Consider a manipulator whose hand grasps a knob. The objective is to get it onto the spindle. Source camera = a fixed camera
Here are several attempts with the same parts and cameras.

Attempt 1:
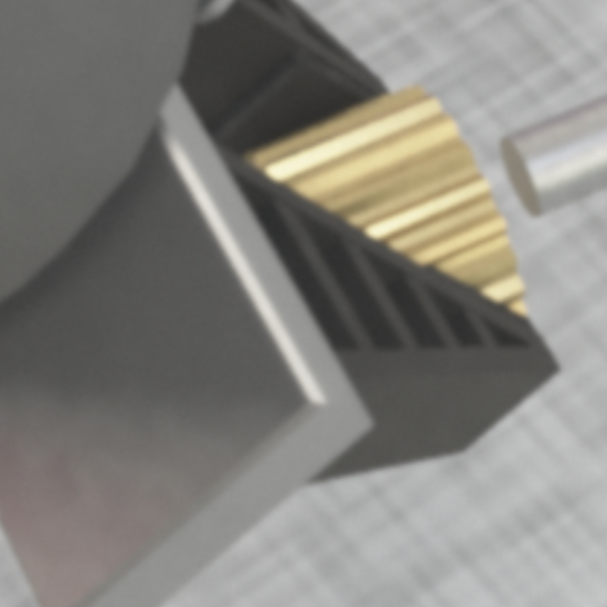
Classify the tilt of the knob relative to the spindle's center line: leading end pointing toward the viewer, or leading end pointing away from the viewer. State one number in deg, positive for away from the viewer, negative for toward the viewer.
0

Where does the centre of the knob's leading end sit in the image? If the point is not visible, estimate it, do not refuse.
(465, 210)

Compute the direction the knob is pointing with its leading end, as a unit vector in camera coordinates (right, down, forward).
[0.88, -0.41, 0.26]

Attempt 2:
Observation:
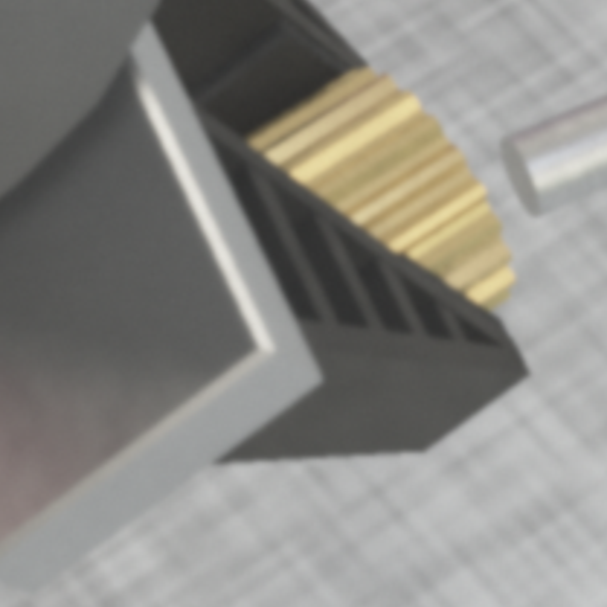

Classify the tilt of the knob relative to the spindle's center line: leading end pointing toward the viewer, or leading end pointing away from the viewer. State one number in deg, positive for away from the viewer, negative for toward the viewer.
6

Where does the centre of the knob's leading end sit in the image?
(430, 186)

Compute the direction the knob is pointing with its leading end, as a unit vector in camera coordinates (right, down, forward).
[0.77, -0.54, 0.34]

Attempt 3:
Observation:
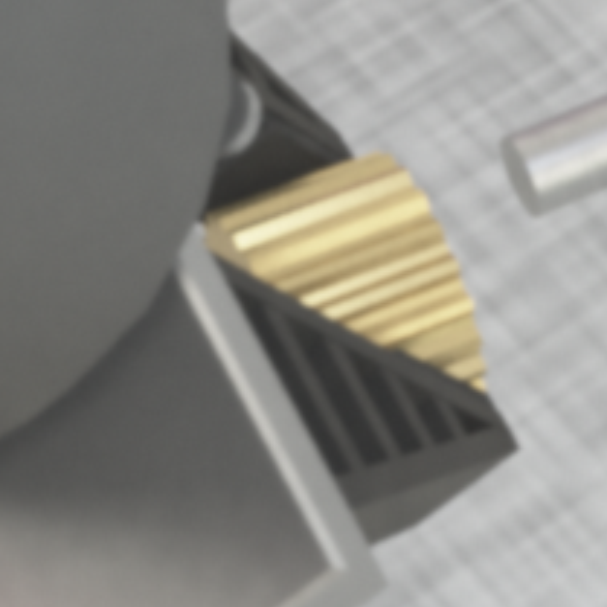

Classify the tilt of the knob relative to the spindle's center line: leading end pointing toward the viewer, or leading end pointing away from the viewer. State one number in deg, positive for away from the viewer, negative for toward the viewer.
2

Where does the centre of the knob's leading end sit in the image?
(426, 279)

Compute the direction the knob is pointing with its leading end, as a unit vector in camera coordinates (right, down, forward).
[0.88, -0.37, 0.30]
